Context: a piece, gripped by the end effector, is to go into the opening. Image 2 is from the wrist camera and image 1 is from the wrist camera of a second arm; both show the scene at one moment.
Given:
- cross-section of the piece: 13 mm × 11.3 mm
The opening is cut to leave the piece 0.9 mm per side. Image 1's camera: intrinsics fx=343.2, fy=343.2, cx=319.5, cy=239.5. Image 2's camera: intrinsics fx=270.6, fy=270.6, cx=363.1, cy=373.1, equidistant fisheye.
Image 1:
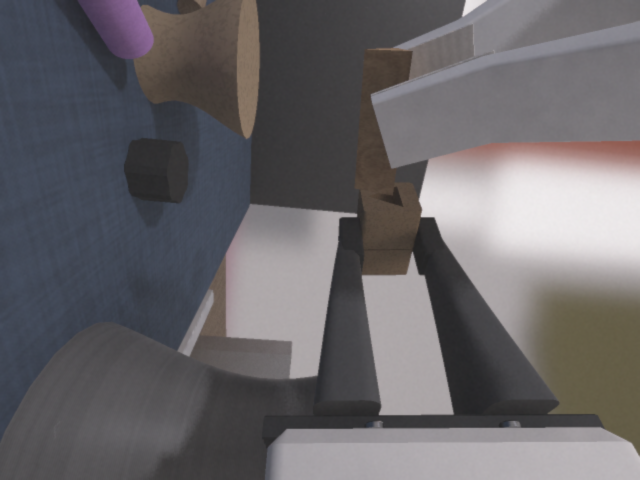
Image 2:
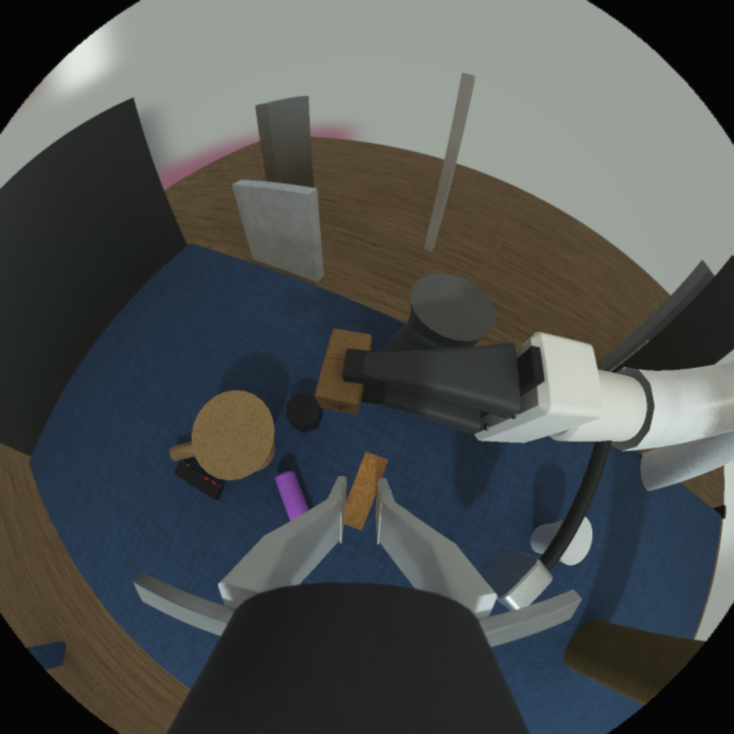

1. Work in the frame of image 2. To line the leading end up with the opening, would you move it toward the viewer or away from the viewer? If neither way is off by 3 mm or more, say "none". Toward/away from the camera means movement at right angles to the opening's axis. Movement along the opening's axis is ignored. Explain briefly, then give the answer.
Image 2: leading end at (377,456), opening at (337,406)
Image 1: leading end at (376,187), opening at (389,196)
Let g be the gap along the axis, d the offset away from image 2's camera, and s the offset to the right in image 2
s ≈ 26.5 mm
In image 2 it looks 22.5 mm out along the axis: 0.97 g + 0.23 d - 0.02 s = 22.5
In image 1 it looks -4.8 mm across the axis (right is positive): -0.98 d + 0.2 s = -4.8
Solving: g = 21.3 mm, d = 10.3 mm
So: toward
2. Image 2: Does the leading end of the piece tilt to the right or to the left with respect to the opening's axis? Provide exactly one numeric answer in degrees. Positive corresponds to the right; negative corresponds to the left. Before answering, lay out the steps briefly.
Leading end at (377,456)
30 mm back along its center line: (358,507)
If it were straight, that would be at (366,509)
The difference has a component of 9.0 px to the left
At about 1.86 px/mm, that's 9.0 / 1.86 = 4.8 mm
Its back end leans asin(4.8 / 30) = 9° that way, so its leading end points to the right
So: 9
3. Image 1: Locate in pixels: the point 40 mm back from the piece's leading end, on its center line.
(391,53)
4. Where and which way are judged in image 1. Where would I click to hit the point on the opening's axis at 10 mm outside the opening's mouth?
(392,176)
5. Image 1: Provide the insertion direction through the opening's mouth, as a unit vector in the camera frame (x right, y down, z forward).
[0.00, 0.75, 0.66]
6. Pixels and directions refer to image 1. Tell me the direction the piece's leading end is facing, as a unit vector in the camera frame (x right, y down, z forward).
[-0.01, 0.85, 0.53]
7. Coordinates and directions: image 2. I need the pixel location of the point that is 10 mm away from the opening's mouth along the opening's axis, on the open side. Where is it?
(333,424)
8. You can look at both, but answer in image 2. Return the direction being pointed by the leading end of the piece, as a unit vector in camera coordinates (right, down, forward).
[0.35, -0.87, 0.36]
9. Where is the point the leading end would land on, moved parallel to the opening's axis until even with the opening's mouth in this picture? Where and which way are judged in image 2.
(384,419)
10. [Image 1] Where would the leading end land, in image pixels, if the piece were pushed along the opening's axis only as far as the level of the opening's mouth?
(370,235)
